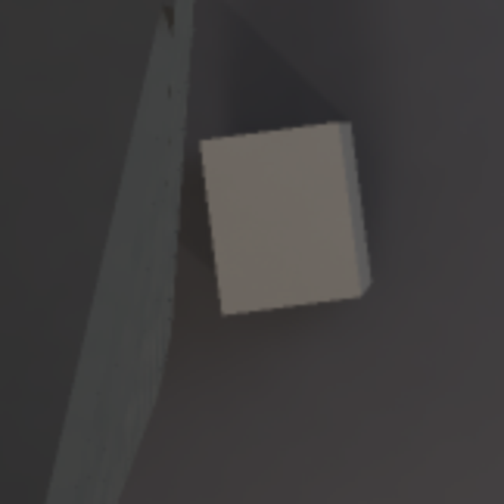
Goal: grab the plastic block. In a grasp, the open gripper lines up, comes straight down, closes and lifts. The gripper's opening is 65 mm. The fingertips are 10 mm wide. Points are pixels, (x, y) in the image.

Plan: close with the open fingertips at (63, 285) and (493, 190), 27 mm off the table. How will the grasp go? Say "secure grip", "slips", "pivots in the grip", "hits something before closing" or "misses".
misses
